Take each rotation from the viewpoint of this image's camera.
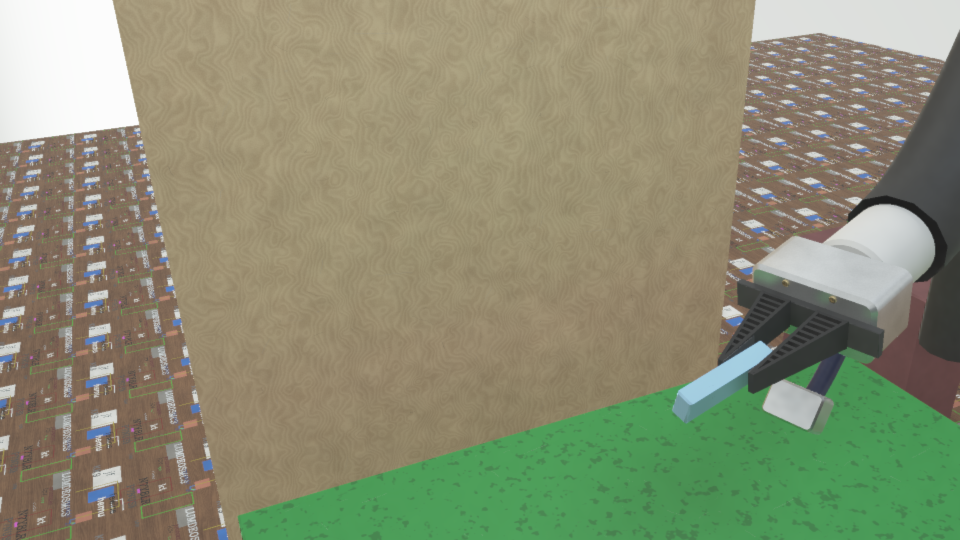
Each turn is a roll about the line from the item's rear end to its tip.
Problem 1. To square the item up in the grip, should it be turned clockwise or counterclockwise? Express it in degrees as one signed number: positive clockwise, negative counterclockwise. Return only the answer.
-18
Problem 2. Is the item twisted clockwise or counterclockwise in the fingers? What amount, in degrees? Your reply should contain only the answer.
Clockwise, 18°
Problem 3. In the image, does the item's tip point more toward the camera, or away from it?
Toward
